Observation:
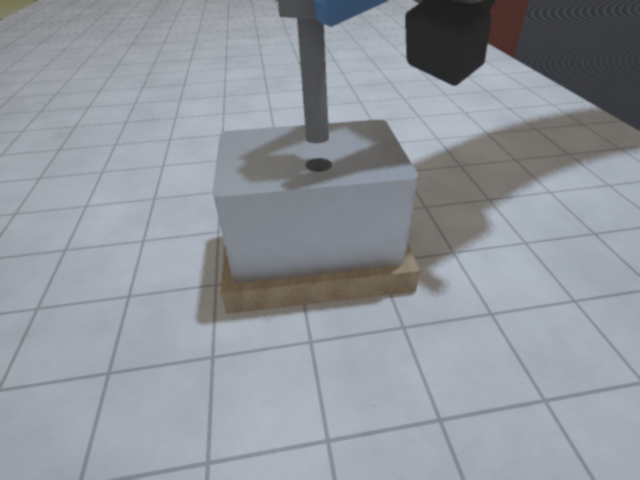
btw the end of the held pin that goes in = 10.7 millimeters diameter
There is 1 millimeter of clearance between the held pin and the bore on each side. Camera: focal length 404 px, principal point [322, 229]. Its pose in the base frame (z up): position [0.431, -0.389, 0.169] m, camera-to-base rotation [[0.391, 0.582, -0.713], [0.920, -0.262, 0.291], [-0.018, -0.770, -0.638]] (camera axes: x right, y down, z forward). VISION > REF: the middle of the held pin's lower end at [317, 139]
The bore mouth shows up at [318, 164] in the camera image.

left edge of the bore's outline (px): [305, 165]
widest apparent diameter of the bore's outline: 27 px
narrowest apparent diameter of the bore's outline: 14 px
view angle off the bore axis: 59.5°
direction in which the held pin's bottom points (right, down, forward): [0.05, 0.84, 0.53]

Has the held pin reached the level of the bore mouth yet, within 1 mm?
no
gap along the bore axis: 11.9 mm
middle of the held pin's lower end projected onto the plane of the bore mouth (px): [318, 162]

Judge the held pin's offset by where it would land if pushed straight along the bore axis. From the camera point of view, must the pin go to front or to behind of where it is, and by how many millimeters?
To front, 2.6 mm

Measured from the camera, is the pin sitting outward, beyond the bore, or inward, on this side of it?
Outward

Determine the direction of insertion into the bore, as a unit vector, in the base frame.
[0.00, 0.00, -1.00]

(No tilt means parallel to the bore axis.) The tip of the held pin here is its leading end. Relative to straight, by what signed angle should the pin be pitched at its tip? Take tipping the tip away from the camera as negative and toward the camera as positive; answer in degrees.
-7.4°

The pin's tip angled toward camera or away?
toward

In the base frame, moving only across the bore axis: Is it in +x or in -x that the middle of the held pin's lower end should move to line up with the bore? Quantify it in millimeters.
+x, 2.5 mm
